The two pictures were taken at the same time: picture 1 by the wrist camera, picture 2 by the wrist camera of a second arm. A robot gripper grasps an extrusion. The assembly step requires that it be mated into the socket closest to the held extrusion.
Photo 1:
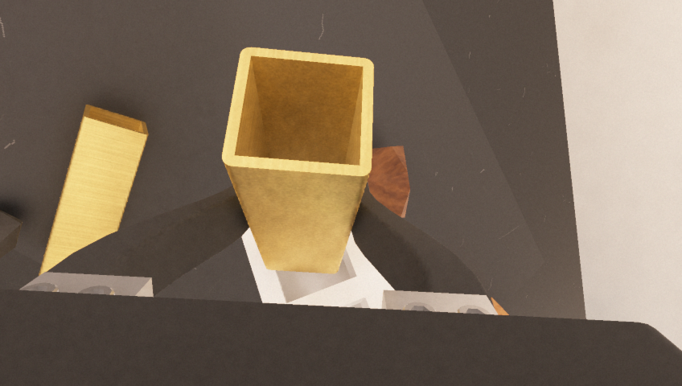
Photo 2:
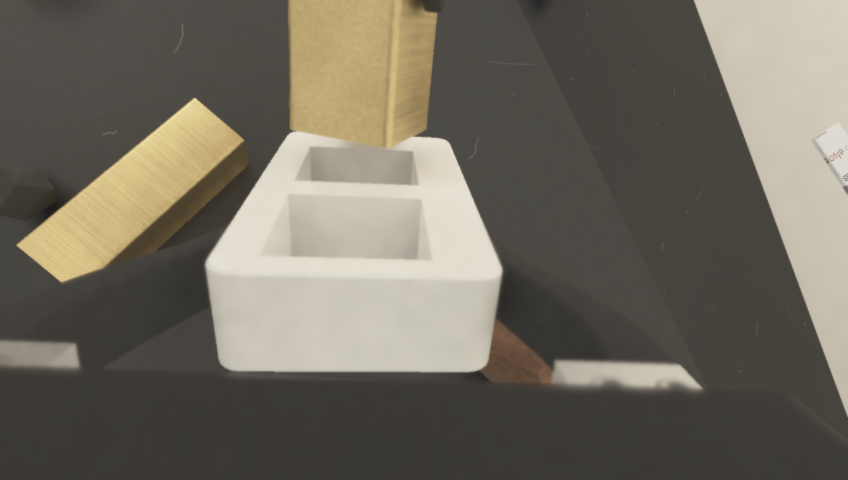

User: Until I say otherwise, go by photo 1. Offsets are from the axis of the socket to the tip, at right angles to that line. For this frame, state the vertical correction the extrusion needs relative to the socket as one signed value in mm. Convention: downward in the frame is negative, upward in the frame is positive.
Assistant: -5.9 mm
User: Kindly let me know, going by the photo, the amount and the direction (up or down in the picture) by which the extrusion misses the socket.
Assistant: Up, 5.9 mm
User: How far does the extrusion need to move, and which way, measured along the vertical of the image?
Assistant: 5.9 mm toward the bottom
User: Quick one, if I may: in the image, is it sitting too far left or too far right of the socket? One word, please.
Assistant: left
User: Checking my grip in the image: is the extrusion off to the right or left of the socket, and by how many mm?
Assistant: Left, 2.1 mm
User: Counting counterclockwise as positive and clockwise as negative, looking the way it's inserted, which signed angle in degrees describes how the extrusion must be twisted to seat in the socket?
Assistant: 24°
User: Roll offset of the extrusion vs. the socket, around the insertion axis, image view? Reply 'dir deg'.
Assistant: cw 24
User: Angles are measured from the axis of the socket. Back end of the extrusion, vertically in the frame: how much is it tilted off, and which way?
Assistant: 2°, up
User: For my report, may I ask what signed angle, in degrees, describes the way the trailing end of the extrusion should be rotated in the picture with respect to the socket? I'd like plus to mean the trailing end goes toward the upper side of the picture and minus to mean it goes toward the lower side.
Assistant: -2°
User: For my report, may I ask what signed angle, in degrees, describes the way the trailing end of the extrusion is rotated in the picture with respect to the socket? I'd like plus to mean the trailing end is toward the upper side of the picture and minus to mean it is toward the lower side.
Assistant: +2°
